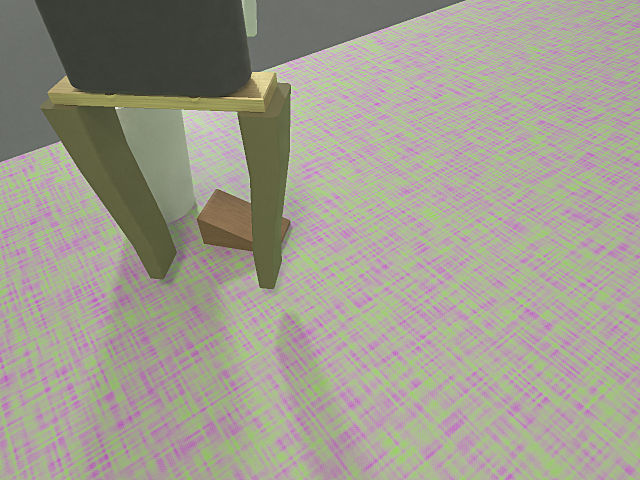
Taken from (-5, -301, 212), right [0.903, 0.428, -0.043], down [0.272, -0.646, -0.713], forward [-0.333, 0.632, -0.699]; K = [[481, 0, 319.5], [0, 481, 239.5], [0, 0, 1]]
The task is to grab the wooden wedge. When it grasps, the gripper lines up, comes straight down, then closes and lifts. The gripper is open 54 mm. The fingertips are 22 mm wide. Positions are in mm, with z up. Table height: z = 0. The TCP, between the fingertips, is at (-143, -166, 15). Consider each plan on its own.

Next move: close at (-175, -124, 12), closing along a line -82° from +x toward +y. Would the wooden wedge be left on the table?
No.

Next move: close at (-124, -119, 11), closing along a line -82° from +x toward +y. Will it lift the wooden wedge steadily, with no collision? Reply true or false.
false

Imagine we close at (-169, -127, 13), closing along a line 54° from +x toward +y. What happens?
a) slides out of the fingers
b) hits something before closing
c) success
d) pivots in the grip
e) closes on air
a
